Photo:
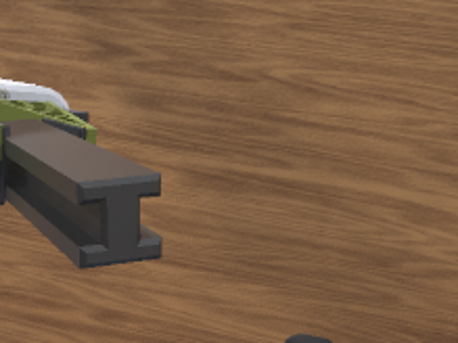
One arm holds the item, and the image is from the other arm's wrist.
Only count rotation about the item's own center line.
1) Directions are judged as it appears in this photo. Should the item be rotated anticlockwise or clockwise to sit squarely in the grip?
Clockwise
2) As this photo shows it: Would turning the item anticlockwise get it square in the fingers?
No
